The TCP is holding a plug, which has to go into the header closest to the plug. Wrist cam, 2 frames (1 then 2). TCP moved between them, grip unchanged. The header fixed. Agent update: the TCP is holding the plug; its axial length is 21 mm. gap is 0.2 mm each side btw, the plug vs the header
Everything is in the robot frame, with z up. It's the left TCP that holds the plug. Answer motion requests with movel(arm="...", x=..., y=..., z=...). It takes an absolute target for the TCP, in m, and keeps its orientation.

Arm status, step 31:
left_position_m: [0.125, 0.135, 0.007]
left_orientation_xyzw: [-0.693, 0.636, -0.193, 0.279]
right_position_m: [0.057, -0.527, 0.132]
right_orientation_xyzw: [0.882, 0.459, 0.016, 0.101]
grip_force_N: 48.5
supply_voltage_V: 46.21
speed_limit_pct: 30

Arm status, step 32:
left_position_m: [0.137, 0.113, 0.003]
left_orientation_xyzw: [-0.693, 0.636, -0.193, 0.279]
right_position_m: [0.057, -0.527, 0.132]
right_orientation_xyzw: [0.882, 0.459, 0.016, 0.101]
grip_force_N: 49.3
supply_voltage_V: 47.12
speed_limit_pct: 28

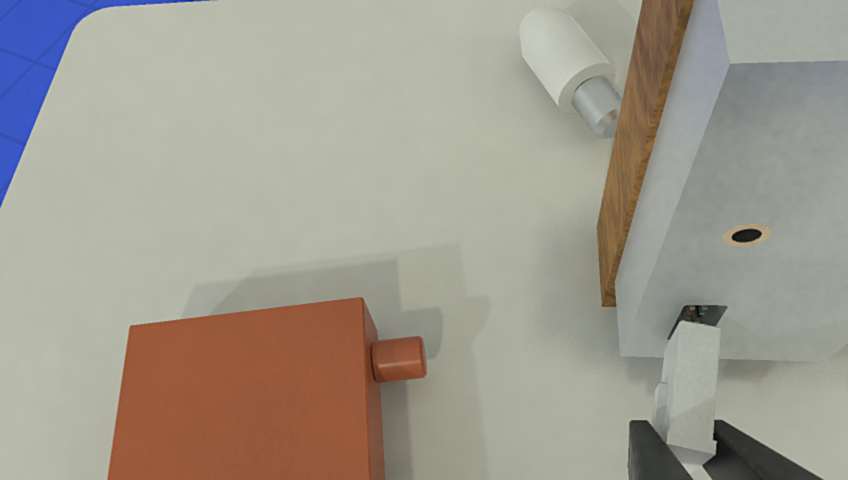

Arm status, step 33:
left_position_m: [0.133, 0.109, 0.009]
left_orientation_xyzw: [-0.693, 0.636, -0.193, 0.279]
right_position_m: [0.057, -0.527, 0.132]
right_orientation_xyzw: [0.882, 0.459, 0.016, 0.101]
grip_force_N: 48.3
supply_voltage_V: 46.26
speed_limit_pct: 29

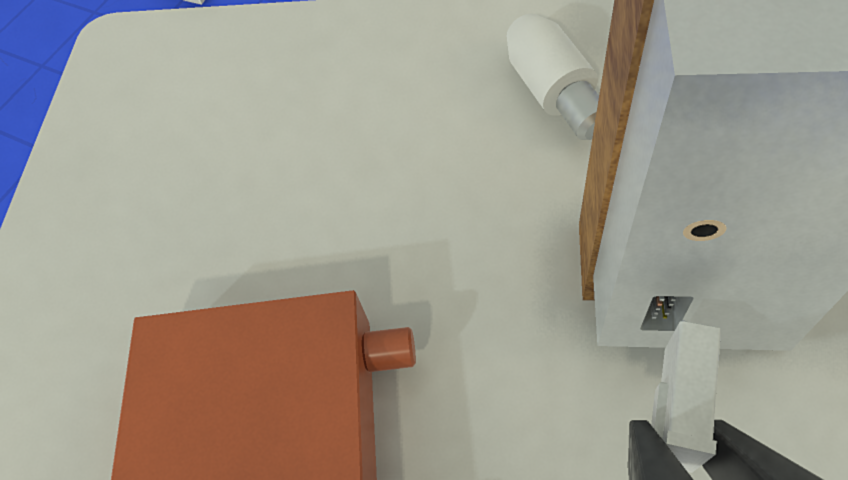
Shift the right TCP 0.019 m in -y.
movel(arm="right", x=0.057, y=-0.546, z=0.132)
